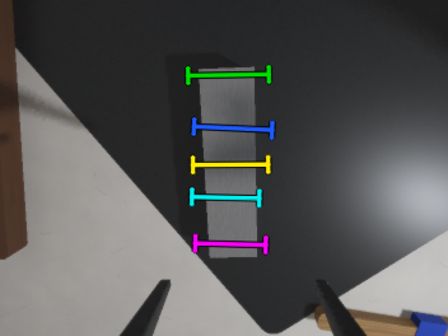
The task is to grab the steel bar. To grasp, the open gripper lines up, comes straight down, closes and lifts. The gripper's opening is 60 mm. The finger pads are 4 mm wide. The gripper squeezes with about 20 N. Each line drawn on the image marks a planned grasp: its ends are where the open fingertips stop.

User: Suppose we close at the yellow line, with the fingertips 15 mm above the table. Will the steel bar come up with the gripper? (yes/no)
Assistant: yes
